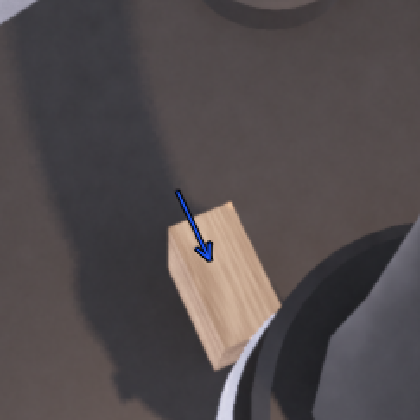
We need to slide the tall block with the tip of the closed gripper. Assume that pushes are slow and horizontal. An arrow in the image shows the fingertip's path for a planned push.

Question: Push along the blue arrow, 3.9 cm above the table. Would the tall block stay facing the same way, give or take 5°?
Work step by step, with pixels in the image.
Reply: The push goes from (177, 192) to (209, 258).
In the image, it goes mostly down.
The center of mass is at (222, 292). Projected to the push's height, it's at (223, 287).
The push's line passes through the center of mass.
Pushing down, through the center of mass, slides it with almost no turn.
Answer: Yes
